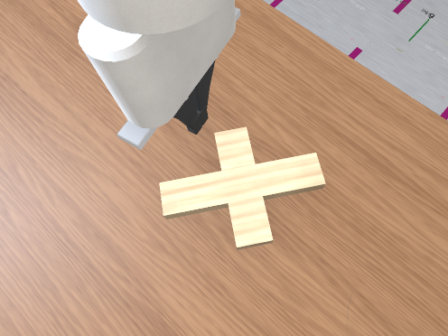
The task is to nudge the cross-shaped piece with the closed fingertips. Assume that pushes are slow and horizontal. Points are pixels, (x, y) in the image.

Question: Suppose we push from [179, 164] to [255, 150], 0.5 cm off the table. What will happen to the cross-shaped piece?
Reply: It slides, and turns clockwise by about 35° (seen from above).
